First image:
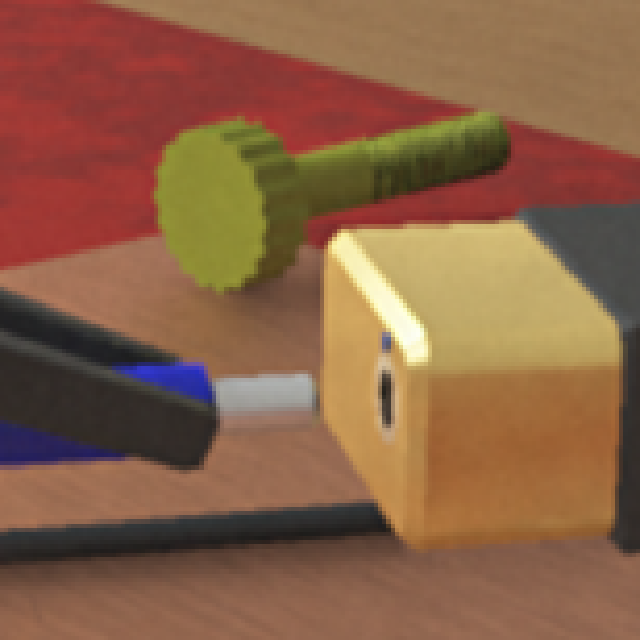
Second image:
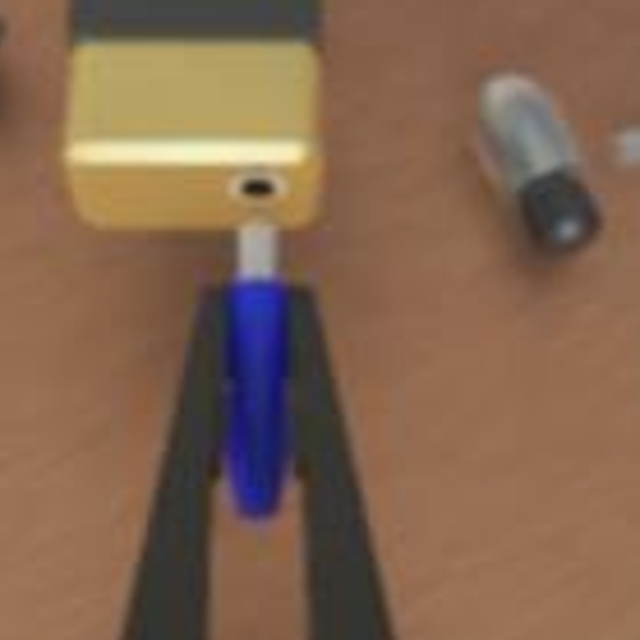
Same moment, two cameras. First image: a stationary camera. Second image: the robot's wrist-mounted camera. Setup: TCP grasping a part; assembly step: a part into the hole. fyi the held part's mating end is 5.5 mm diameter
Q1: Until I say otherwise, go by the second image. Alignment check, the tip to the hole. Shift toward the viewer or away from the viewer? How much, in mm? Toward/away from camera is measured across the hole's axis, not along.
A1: 0.1 mm away
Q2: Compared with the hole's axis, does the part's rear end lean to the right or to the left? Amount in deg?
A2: 0 degrees
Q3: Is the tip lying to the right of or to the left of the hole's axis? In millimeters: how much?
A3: 0.0 mm
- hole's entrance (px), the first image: x=386, y=398
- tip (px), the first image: x=316, y=402
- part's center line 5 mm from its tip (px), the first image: x=265, y=405
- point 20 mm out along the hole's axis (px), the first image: x=182, y=411
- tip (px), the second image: x=257, y=226
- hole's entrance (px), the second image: x=257, y=188
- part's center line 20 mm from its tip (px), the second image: x=257, y=346
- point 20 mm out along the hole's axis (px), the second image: x=257, y=303
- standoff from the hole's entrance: 7.0 mm
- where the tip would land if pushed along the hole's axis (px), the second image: x=257, y=187
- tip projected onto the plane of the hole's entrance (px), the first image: x=386, y=398
